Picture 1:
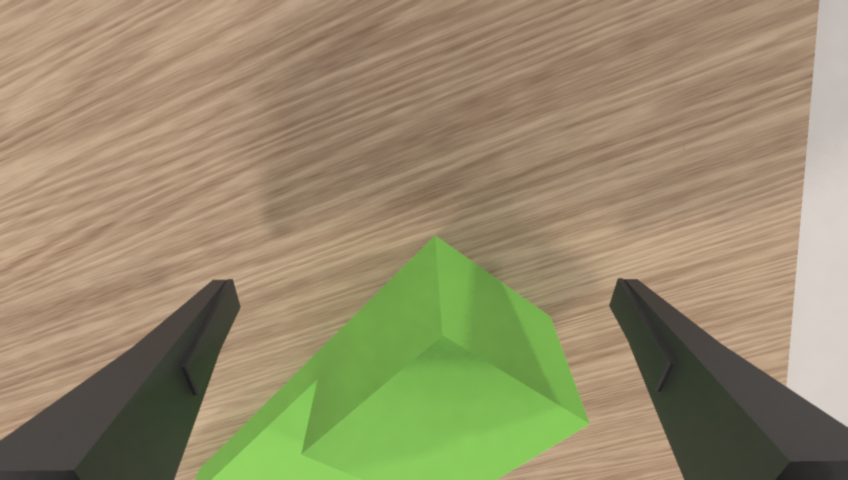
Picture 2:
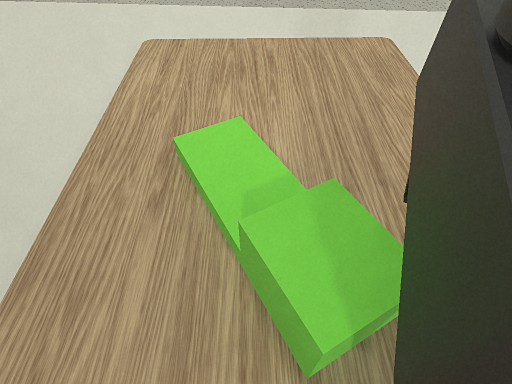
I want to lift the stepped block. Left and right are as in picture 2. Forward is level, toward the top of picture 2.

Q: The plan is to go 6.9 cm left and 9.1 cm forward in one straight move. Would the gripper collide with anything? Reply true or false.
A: true
